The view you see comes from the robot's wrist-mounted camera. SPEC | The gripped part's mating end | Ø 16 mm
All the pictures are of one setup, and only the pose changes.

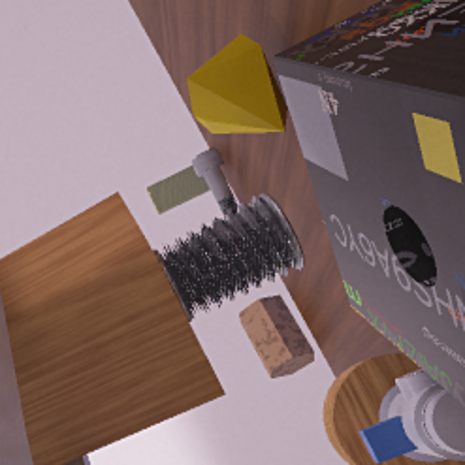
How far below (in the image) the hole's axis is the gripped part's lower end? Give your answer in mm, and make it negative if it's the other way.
-12
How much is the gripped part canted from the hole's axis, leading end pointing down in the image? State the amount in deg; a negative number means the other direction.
-2
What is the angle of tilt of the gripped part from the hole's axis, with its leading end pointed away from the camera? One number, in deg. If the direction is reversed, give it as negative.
-2
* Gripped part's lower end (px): (283, 229)
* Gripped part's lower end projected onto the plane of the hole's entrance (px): (388, 181)

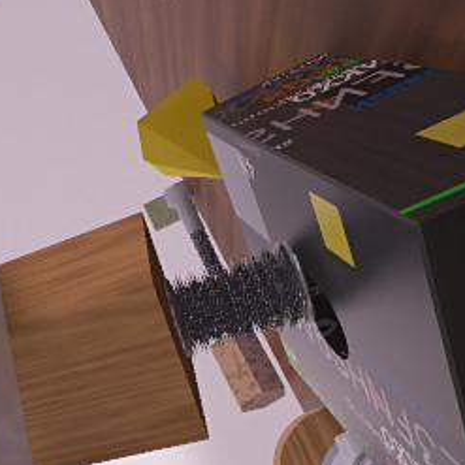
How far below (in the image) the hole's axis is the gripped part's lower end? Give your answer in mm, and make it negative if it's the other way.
-7
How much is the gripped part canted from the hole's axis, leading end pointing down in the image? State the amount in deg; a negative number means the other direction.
7
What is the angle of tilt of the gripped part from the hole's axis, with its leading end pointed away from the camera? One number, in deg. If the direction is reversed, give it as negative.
-6
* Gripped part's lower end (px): (301, 281)
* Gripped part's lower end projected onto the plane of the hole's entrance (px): (309, 278)
